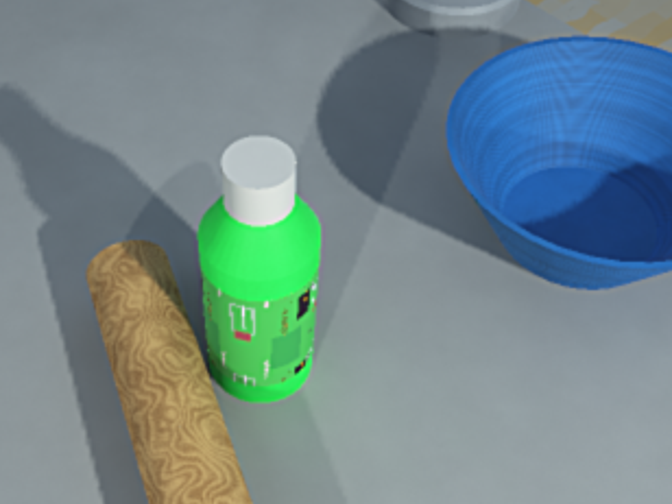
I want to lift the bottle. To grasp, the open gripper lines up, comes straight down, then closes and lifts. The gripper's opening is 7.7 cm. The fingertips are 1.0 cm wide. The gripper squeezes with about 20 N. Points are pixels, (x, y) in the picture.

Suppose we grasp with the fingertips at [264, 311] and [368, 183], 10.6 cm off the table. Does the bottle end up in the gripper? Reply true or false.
false
